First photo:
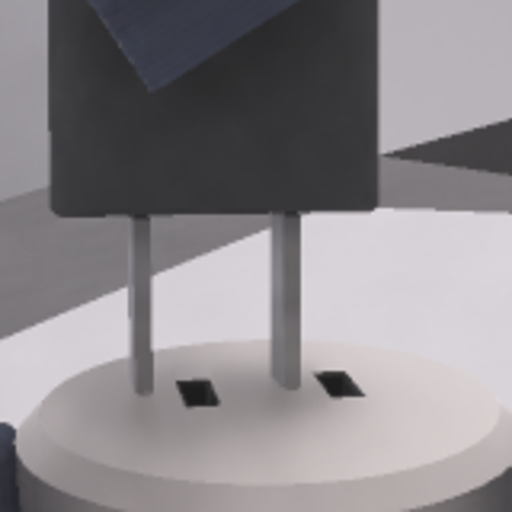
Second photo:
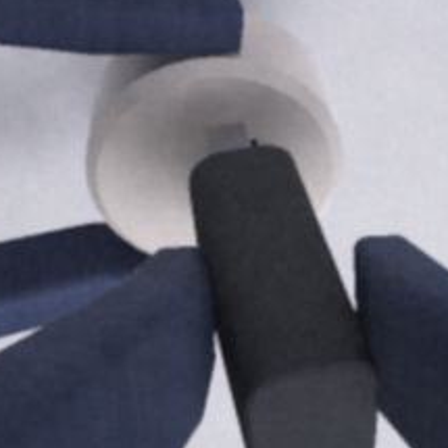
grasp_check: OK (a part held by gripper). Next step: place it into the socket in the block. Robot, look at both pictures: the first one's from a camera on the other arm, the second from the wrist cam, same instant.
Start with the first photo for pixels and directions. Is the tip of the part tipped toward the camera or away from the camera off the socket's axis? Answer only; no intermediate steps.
toward

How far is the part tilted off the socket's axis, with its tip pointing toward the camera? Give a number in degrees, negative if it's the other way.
+7.9

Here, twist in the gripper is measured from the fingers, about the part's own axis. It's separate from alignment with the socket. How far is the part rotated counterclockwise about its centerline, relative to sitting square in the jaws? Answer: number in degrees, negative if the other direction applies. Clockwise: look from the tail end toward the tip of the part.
-0.2

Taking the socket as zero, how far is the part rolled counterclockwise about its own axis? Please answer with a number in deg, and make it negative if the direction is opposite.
0.0

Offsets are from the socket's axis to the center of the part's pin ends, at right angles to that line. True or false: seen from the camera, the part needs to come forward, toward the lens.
False

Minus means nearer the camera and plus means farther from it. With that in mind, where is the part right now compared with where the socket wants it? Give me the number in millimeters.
-2.0 mm

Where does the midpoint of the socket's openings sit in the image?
(268, 388)

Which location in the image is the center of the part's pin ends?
(214, 388)

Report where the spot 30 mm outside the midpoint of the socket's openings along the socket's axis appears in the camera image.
(265, 47)

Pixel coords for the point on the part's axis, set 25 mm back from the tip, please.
(211, 99)

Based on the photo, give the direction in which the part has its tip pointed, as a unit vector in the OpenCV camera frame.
[0.00, 0.97, 0.24]

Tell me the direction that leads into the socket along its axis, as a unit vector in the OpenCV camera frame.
[0.00, 0.93, 0.38]

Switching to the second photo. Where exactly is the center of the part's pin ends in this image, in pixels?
(226, 158)

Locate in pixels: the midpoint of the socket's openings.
(235, 179)

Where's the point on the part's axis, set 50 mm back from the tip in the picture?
(302, 400)

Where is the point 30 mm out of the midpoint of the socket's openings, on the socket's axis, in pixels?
(248, 307)

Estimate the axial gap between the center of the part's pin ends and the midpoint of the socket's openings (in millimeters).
0.7 mm

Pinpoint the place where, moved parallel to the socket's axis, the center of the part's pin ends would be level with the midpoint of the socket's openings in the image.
(226, 156)

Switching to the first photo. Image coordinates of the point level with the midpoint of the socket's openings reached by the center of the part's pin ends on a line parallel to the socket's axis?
(214, 395)
